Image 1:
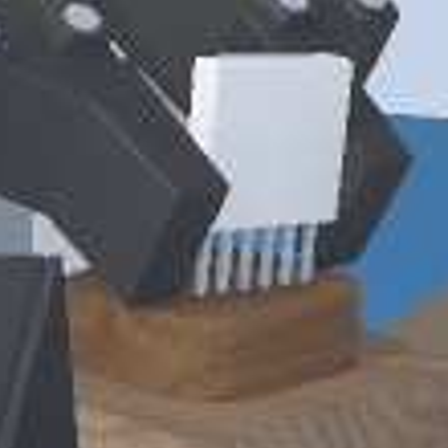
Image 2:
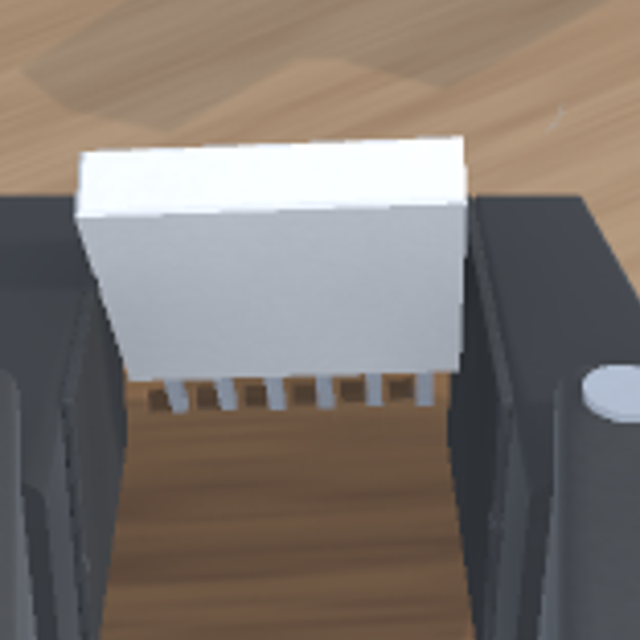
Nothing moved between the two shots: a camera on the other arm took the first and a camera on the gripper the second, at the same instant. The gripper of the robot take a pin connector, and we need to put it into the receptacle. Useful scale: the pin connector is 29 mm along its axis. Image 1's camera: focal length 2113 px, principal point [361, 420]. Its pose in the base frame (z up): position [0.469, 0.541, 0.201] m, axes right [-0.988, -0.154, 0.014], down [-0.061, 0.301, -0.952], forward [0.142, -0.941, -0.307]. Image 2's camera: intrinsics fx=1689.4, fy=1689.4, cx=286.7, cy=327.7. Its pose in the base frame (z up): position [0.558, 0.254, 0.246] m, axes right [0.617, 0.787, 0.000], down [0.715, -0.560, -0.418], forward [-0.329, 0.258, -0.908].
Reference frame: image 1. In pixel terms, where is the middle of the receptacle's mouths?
[267, 292]
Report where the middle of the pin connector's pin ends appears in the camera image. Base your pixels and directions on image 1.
[253, 286]
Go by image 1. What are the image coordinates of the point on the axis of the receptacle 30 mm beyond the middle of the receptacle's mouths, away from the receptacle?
[268, 57]
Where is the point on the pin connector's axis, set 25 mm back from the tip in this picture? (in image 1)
[272, 92]
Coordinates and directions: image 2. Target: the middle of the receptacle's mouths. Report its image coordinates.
[279, 393]
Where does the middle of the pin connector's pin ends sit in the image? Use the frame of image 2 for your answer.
[301, 402]
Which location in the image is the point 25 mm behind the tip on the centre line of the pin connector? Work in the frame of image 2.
[275, 215]
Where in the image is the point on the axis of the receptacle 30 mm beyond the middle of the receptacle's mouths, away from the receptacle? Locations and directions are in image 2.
[277, 189]
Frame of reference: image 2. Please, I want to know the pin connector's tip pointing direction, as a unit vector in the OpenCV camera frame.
[0.07, 0.48, 0.88]
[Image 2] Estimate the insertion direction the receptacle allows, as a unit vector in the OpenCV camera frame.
[0.00, 0.42, 0.91]
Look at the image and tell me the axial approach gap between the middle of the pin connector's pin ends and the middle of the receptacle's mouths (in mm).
1 mm
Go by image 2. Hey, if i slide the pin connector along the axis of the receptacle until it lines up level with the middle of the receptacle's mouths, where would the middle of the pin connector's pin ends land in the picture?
[301, 406]
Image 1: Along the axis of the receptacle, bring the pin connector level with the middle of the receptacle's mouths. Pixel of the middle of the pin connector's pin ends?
[253, 293]
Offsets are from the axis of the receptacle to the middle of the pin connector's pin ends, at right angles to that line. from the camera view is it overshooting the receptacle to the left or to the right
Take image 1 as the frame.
to the left
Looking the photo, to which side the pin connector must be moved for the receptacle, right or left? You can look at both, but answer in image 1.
Right
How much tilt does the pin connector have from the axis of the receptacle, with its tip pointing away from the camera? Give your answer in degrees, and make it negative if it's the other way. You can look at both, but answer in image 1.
0
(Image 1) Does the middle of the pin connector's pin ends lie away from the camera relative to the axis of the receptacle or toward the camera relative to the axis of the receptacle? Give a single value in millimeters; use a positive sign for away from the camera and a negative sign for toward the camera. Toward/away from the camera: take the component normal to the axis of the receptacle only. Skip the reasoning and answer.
0
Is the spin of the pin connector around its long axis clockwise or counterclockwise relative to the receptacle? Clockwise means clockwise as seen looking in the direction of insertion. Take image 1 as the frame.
clockwise
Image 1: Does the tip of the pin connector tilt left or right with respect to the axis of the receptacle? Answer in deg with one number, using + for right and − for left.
-6
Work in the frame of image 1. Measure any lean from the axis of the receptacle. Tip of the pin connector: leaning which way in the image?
Left
